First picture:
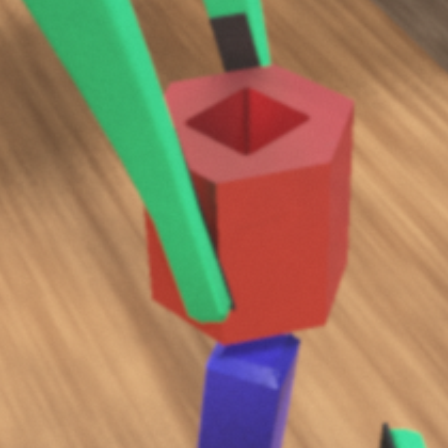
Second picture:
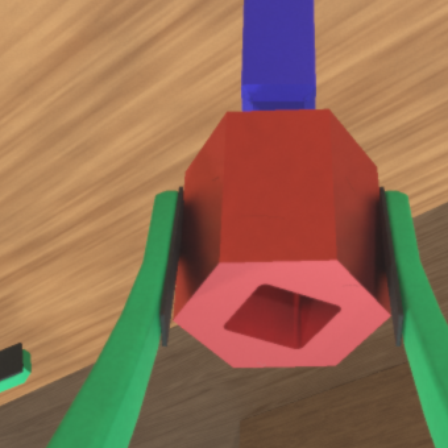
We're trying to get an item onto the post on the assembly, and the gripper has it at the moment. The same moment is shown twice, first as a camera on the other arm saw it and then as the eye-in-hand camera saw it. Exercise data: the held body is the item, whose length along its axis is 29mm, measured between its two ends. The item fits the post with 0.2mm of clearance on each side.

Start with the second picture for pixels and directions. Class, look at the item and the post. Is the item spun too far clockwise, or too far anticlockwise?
clockwise

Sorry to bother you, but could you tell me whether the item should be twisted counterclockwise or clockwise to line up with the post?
Counterclockwise

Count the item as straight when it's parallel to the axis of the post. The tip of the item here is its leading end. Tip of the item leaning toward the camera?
No

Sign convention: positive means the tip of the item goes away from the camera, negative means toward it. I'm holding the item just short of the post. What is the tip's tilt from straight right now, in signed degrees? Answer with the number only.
7

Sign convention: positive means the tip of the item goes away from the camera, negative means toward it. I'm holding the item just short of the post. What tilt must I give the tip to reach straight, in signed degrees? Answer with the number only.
-7

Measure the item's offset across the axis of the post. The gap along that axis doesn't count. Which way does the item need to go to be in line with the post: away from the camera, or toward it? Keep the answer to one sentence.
It needs to go away from the camera.
